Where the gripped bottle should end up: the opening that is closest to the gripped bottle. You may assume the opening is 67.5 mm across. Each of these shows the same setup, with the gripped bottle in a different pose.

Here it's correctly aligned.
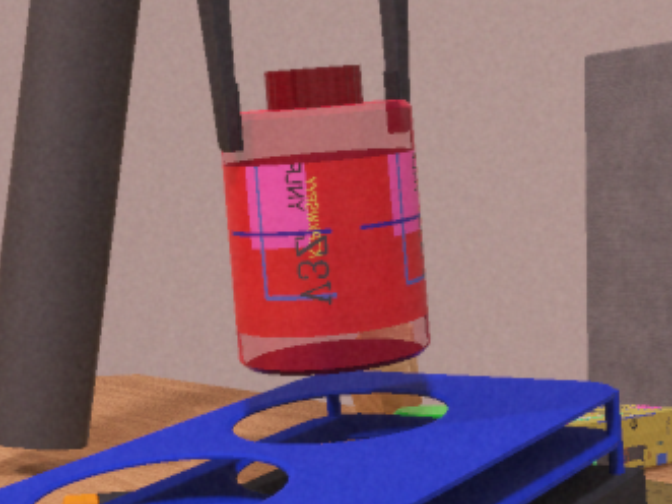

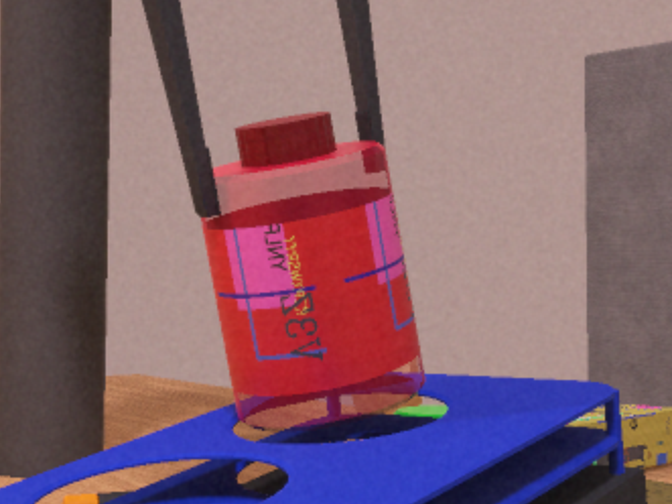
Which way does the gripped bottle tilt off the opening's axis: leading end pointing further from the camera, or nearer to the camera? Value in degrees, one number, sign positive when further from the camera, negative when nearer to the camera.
2
